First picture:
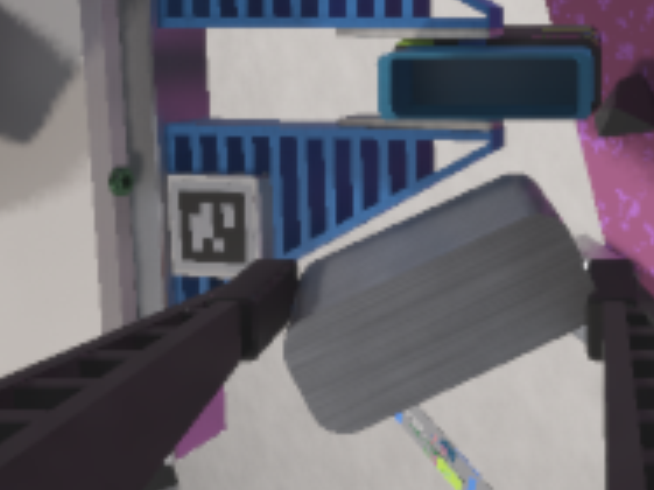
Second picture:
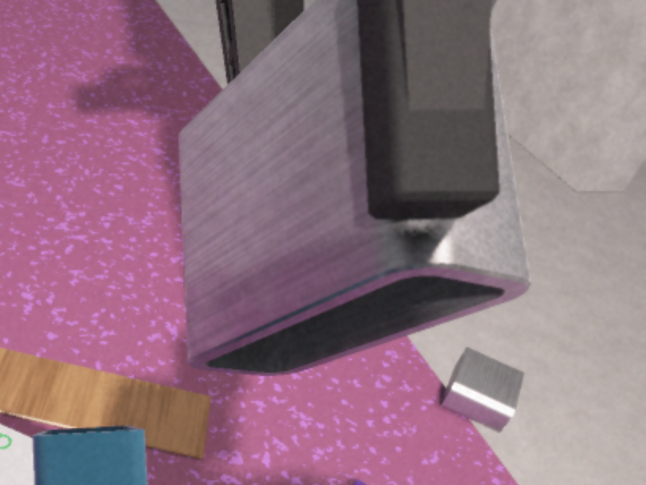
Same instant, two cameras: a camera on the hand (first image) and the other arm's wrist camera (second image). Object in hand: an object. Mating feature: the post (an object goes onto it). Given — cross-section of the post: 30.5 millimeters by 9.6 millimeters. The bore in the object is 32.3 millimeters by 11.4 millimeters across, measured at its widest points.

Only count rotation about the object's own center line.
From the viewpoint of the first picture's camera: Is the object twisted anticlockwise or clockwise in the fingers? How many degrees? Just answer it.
23° anticlockwise

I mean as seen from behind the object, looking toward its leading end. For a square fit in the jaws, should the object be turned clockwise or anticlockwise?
Clockwise

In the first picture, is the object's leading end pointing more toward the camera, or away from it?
Away
